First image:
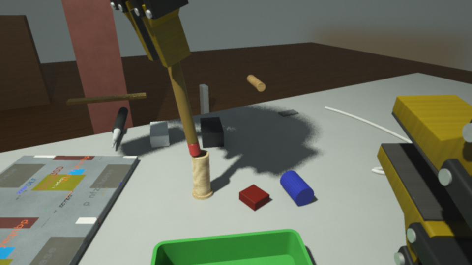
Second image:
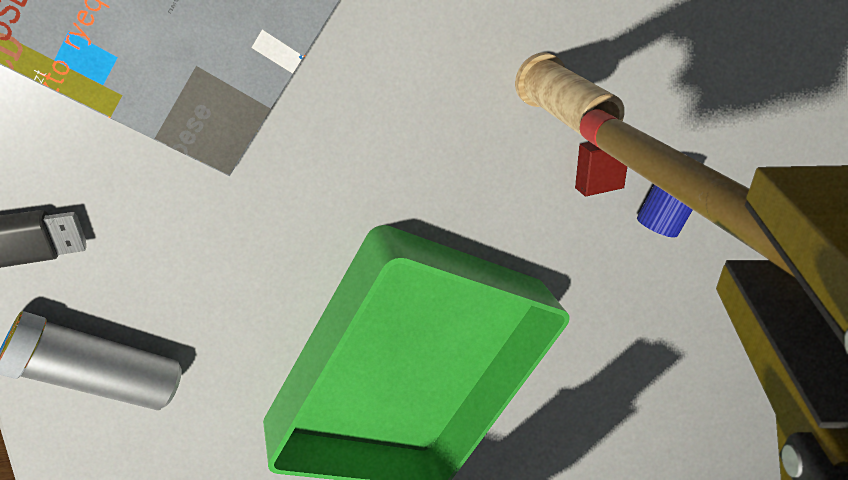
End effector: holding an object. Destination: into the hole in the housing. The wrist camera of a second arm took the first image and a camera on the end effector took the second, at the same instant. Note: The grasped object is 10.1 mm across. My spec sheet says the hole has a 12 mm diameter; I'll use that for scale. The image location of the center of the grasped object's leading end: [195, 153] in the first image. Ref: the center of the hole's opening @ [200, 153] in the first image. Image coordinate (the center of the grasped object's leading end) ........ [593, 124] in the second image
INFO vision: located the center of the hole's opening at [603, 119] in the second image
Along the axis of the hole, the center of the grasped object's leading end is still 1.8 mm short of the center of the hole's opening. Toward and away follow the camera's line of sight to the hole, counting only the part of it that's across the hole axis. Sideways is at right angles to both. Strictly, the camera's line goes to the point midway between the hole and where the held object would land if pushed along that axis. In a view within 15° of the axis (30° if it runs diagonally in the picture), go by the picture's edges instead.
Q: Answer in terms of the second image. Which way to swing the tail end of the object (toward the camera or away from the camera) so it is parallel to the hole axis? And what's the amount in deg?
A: away, 9°
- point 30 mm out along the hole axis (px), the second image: [661, 155]
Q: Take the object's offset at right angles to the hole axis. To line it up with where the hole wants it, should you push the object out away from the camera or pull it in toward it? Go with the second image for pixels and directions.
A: Push out
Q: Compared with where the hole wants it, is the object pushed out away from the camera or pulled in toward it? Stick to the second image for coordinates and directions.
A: Pulled in
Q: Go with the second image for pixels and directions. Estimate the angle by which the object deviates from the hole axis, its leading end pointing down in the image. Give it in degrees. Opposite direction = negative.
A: +1
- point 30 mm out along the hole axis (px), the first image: [198, 123]
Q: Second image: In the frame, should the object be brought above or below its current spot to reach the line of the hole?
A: Above
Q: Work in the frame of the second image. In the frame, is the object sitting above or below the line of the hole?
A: Below
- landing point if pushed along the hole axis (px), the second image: [590, 122]
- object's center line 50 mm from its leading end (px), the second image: [683, 177]
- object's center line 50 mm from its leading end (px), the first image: [182, 101]
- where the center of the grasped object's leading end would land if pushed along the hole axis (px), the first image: [195, 155]
